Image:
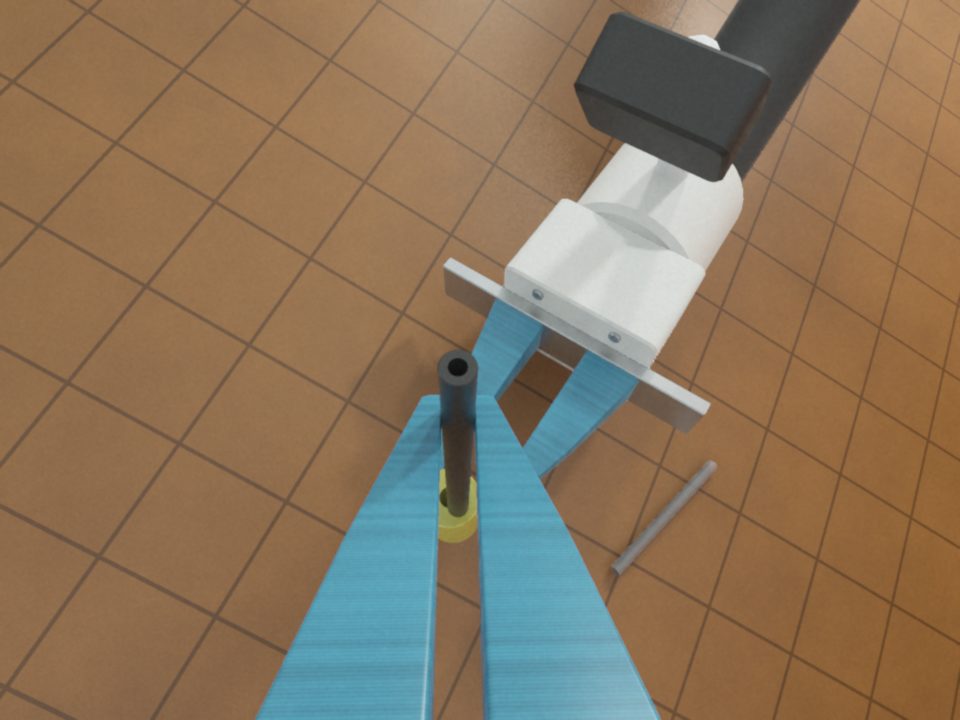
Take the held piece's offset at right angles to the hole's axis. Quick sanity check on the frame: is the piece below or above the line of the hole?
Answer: Below
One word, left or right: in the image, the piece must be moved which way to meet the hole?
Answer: left
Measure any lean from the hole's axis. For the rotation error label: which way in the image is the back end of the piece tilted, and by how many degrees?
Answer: Right, 2°
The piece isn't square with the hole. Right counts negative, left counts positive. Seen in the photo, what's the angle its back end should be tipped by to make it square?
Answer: 2°
